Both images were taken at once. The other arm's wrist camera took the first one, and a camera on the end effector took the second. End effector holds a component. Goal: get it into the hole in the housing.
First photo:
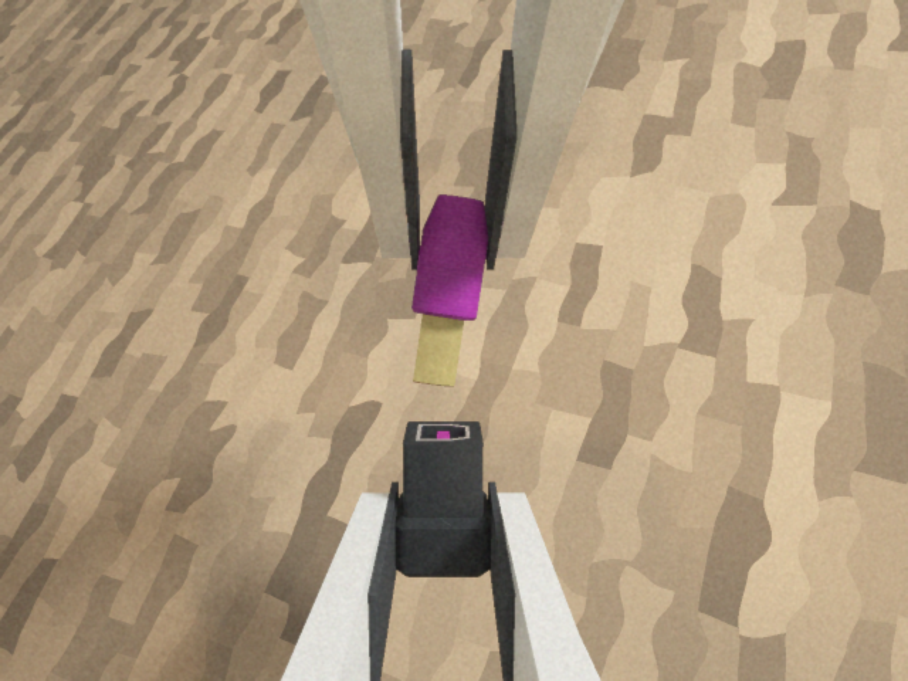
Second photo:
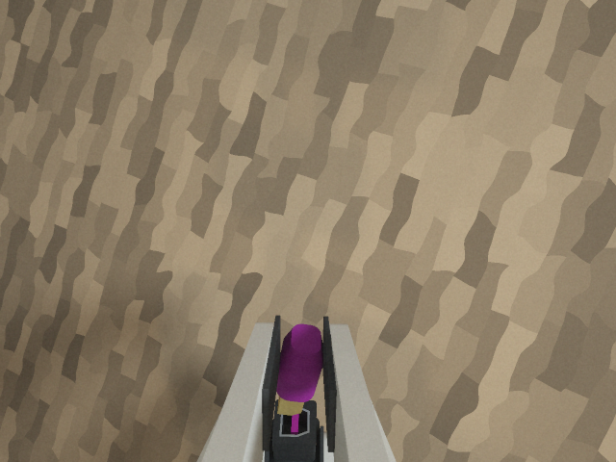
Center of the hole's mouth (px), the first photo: (443, 432)
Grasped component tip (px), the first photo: (434, 381)
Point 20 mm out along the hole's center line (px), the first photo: (443, 321)
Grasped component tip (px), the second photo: (289, 403)
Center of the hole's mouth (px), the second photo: (295, 421)
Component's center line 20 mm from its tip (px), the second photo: (299, 365)
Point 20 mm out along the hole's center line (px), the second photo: (294, 389)
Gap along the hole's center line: 8.9 mm
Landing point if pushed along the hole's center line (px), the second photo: (290, 416)
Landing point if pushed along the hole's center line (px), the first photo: (434, 430)

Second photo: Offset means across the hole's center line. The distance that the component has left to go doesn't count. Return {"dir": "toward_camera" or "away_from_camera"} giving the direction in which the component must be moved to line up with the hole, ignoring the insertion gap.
{"dir": "toward_camera"}

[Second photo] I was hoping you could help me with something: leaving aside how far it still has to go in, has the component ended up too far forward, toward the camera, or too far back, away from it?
back

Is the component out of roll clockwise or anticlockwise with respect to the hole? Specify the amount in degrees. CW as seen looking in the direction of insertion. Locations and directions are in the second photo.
1 degree clockwise

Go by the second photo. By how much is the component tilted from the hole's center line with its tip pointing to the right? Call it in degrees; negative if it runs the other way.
-9

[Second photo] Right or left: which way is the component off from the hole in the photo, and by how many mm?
Left, 1.5 mm

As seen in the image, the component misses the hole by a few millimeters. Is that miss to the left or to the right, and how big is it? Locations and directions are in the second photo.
To the left, 1.5 mm

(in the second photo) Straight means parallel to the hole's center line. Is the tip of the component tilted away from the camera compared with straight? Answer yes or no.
no

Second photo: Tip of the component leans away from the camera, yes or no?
No

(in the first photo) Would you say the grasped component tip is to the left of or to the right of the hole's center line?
Left
